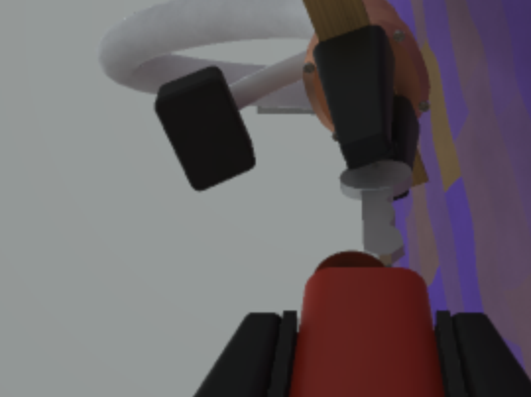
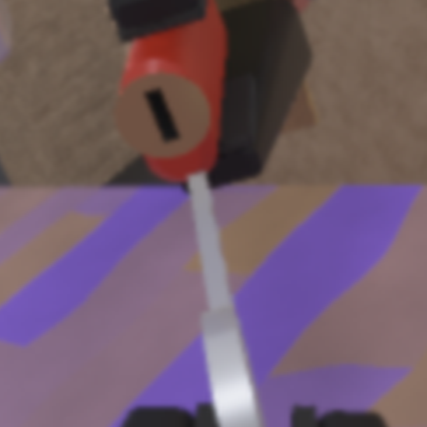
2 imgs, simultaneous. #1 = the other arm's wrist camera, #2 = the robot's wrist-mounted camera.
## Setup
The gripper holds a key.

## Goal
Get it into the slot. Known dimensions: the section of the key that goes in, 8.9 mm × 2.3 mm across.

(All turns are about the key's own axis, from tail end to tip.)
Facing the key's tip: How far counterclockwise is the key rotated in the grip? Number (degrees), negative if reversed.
-14.1

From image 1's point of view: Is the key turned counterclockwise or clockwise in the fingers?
clockwise

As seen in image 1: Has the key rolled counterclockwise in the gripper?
no
